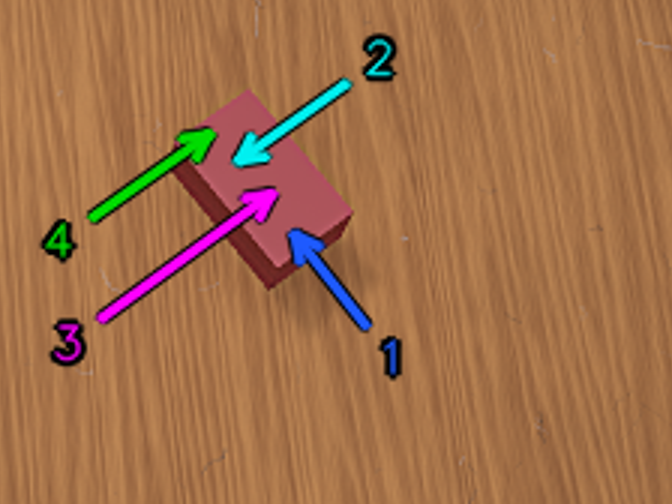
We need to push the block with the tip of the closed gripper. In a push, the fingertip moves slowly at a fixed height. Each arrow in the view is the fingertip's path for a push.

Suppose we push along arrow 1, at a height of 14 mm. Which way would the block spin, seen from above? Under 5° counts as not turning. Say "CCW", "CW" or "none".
none
